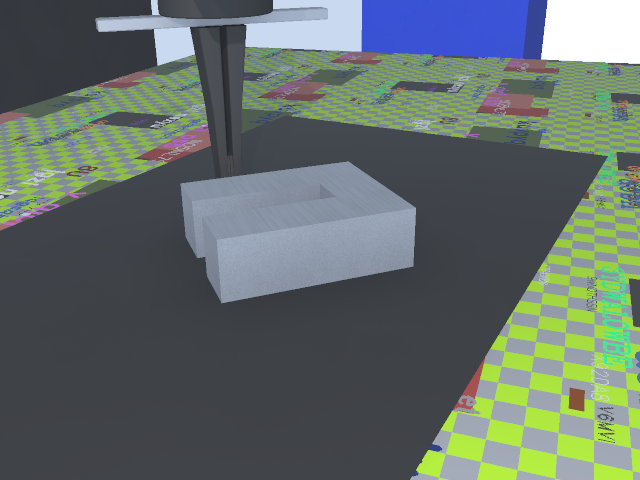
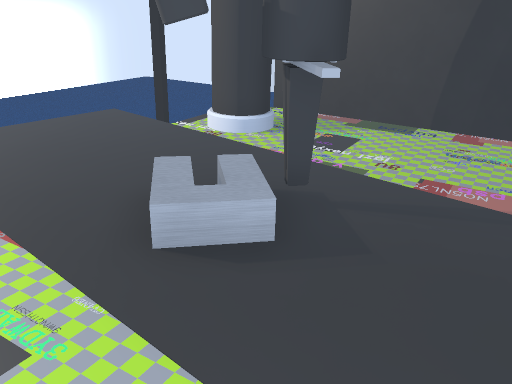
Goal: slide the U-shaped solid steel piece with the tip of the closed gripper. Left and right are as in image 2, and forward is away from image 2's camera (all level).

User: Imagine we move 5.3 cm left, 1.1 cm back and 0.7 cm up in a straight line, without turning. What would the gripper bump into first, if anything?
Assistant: The U-shaped solid steel piece
